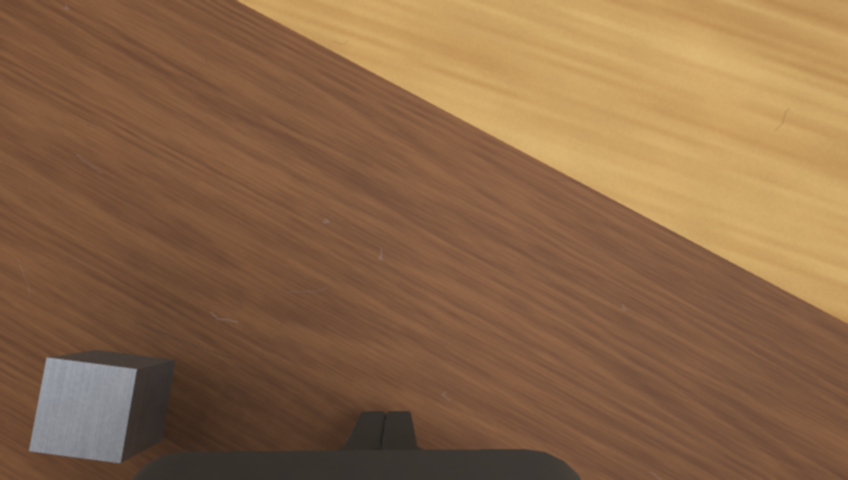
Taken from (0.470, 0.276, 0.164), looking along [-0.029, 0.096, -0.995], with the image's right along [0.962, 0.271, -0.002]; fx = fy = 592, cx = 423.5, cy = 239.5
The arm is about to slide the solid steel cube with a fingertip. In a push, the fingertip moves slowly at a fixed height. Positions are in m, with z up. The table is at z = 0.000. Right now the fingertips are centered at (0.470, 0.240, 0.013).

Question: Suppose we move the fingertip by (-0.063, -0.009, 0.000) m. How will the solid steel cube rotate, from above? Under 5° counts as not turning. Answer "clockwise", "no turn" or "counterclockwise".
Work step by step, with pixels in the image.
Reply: The push goes from (386, 440) to (134, 407).
In the image, it goes mostly left.
The center of mass is at (107, 401). Projected to the push's height, it's at (103, 403).
The push's line passes through the center of mass.
Pushing left, through the center of mass, slides it with almost no turn.
Answer: no turn
